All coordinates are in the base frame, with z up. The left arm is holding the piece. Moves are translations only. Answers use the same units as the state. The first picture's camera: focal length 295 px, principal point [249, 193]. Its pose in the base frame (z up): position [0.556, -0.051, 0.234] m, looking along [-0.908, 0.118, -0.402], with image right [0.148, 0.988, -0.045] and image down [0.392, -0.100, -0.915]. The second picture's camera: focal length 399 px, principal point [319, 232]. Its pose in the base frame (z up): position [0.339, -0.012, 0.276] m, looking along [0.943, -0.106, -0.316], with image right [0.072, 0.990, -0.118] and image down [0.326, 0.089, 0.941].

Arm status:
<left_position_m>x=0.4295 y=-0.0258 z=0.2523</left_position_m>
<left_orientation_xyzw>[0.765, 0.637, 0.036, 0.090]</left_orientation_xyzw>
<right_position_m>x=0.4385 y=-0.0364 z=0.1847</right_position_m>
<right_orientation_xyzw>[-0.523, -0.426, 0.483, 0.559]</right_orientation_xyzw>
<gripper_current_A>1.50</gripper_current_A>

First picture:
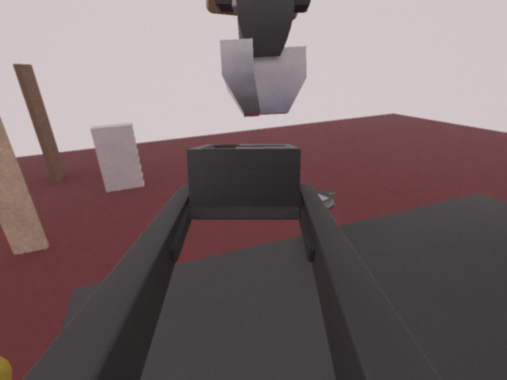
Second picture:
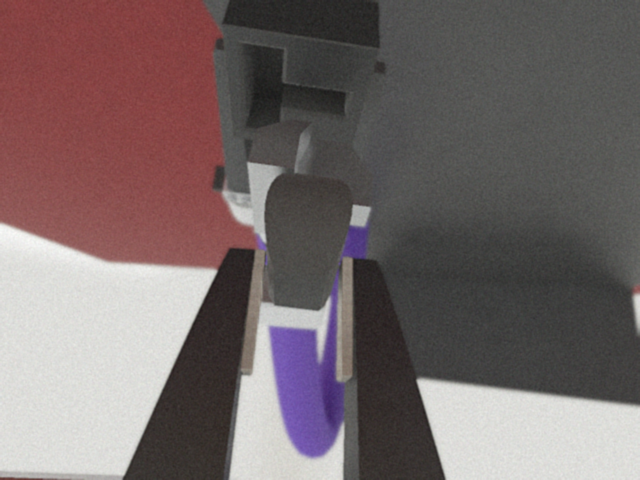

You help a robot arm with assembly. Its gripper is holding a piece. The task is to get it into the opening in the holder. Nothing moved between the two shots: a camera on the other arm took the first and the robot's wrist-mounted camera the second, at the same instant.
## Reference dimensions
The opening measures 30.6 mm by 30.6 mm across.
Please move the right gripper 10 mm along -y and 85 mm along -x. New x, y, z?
x=0.3535 y=-0.0464 z=0.1847
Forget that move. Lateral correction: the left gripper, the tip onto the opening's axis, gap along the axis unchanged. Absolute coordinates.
x=0.4236 y=-0.0330 z=0.2516
